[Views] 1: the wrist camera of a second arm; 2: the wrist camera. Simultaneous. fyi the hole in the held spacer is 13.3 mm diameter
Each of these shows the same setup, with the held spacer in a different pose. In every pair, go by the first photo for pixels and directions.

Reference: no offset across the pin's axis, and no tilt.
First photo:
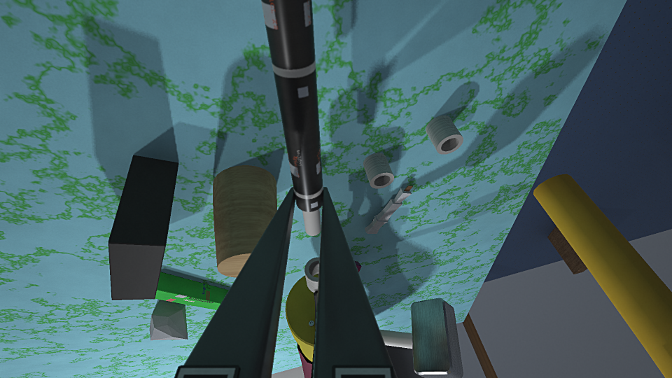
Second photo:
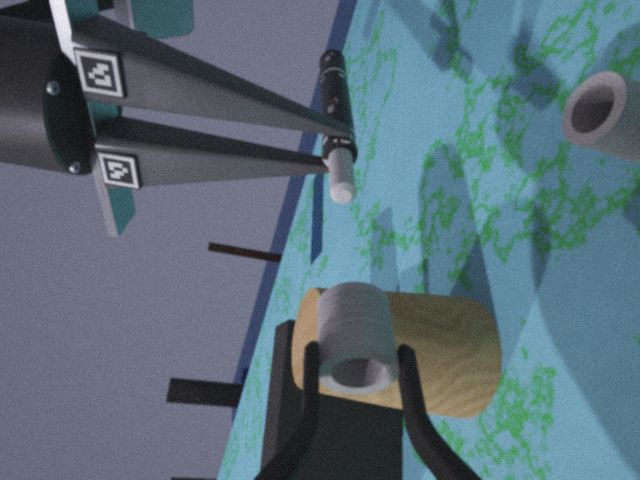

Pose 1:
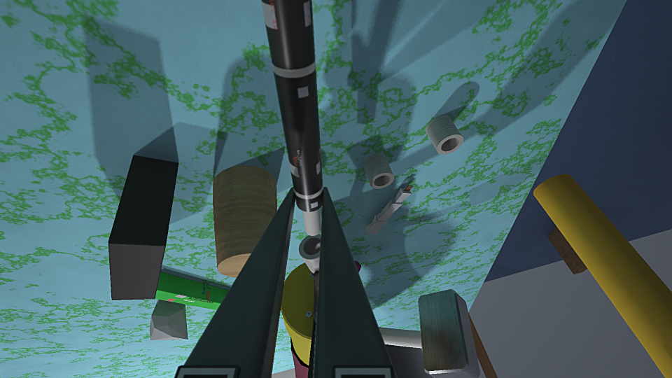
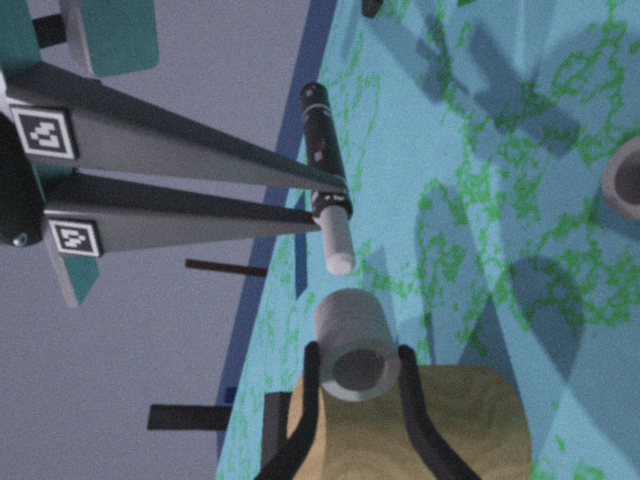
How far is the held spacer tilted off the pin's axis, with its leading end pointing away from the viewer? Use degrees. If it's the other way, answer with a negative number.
+4
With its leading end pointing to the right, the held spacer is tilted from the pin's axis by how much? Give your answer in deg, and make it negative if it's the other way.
-13
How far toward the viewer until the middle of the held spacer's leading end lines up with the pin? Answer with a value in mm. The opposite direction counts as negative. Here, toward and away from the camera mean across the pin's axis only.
+0.3
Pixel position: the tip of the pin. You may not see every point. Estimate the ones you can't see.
[313, 230]
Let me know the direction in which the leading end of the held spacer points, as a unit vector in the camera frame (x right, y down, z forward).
[-0.24, -0.67, -0.71]
